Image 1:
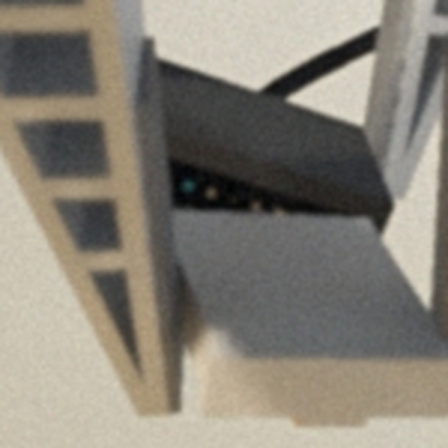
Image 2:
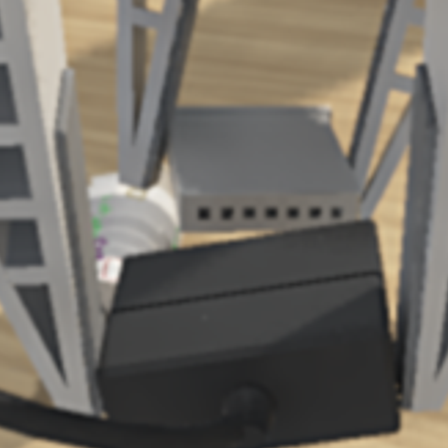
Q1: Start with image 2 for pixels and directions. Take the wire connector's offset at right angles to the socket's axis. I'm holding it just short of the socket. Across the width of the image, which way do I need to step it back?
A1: To the left.

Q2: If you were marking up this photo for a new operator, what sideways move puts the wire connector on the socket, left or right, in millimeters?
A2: Left, 1.1 mm

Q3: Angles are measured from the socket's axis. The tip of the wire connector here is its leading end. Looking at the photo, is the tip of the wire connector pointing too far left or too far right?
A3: It's pointing too far right.

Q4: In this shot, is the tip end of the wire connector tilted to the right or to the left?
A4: It's tilted to the right.

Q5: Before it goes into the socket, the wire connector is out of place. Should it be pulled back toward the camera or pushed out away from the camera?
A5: Pushed out

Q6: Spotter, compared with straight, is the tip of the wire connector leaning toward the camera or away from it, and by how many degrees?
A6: Toward the camera, 2°
